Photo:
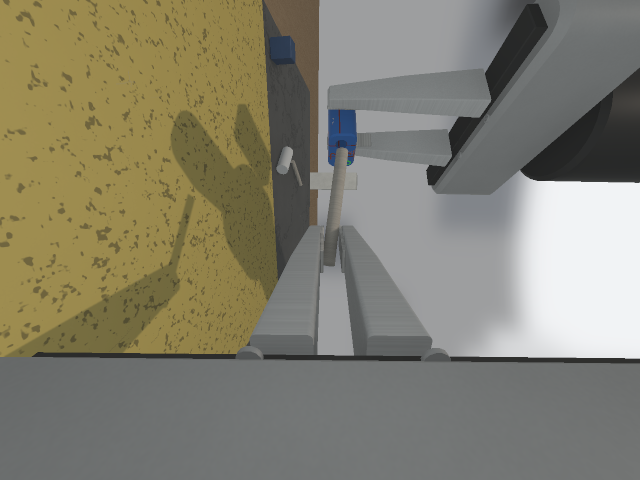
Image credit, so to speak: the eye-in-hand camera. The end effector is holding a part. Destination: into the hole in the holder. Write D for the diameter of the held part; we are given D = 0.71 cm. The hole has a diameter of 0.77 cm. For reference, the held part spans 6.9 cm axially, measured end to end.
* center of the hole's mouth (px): (341, 144)
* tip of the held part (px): (342, 151)
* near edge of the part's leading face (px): (342, 147)
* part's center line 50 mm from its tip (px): (332, 230)
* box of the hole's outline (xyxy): [335, 140, 347, 148]
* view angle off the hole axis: 49°
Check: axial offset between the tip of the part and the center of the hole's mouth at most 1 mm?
no
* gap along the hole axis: 11.4 mm
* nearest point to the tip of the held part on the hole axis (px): (341, 159)
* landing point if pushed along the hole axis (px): (341, 136)
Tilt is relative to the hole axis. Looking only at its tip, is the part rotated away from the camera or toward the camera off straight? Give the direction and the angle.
Toward the camera, 3°
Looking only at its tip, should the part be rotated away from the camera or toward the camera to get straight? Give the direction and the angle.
Away from the camera, 3°
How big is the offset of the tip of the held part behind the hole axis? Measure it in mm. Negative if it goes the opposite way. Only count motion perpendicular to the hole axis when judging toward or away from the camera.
-7.2
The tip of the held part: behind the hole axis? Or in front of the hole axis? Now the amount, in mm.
in front, 7.2 mm
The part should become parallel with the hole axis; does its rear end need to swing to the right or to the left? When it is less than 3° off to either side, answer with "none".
right
